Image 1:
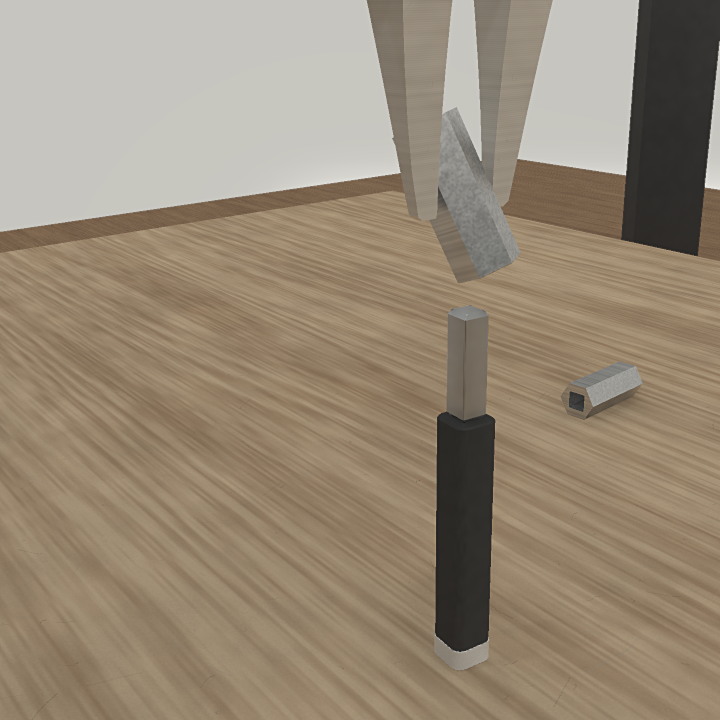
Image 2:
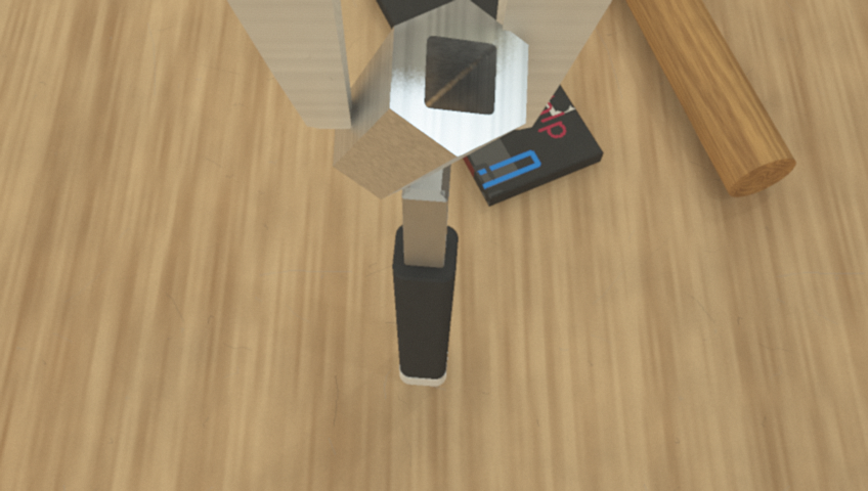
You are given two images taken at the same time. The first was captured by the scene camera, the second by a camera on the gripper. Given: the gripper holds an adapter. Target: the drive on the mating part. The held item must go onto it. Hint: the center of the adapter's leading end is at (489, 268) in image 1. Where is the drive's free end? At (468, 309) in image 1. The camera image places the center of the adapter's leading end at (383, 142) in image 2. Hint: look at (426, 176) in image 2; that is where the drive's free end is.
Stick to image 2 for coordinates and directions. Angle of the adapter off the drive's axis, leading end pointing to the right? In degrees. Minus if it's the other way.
-14
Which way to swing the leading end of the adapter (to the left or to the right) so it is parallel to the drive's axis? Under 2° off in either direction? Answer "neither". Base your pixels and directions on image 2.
right
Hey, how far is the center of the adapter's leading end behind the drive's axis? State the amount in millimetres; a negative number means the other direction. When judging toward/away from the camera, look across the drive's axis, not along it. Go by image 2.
0.8
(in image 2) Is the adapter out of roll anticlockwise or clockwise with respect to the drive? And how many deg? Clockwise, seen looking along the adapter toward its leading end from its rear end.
5° anticlockwise
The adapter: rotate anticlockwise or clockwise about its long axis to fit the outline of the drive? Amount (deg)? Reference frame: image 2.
5° clockwise
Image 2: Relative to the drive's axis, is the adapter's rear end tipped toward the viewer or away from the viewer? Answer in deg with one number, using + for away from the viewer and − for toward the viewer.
-22
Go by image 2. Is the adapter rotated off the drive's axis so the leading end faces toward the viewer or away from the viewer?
away
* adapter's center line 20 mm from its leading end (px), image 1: (463, 210)
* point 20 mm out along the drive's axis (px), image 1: (469, 246)
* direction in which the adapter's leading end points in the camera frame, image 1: [0.43, 0.88, 0.18]
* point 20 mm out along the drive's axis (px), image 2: (427, 121)
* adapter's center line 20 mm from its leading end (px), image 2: (408, 121)
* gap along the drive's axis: 11.7 mm
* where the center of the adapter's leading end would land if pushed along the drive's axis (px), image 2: (385, 173)
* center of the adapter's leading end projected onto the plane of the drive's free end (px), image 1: (488, 304)
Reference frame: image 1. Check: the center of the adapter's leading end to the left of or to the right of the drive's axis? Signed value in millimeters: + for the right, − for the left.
6.4
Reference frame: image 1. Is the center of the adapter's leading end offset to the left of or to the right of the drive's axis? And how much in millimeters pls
6.4 mm right
